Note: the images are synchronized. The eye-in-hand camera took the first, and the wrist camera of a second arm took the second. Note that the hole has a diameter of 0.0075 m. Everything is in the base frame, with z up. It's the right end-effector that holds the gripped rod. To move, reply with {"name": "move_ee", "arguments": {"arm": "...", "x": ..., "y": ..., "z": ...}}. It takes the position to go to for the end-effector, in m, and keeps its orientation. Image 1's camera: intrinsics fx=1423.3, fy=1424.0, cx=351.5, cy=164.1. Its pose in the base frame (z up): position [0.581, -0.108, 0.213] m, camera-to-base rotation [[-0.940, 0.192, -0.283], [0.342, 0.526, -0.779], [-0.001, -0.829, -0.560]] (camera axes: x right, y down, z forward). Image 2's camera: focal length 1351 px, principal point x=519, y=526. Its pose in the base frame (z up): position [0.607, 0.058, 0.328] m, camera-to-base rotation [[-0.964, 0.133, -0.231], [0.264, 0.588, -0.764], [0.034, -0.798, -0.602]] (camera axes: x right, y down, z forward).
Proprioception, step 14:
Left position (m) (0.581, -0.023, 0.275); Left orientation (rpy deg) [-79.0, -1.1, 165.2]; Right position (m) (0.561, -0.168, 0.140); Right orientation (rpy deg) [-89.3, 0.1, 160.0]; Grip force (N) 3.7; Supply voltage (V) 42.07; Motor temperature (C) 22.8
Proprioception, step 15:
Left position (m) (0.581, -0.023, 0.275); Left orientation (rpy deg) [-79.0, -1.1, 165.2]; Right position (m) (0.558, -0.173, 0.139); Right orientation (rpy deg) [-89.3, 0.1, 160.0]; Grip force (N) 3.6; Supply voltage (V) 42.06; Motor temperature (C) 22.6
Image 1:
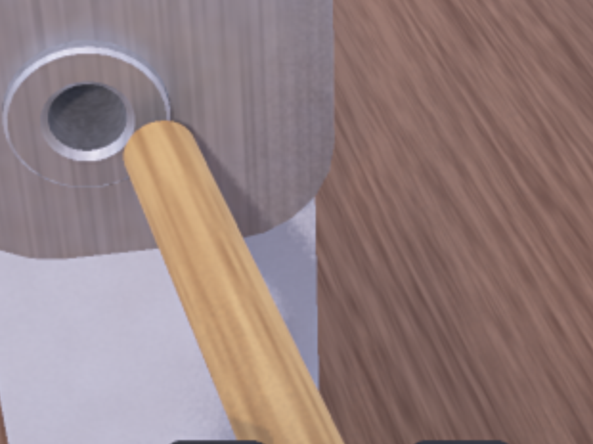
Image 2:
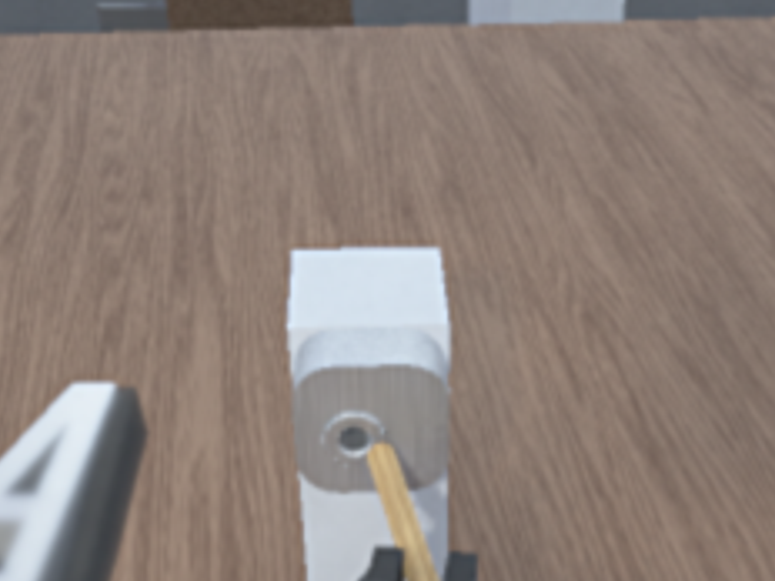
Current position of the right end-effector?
(0.558, -0.173, 0.139)
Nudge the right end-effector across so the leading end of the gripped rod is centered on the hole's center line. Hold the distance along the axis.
{"name": "move_ee", "arguments": {"arm": "right", "x": 0.564, "y": -0.174, "z": 0.141}}
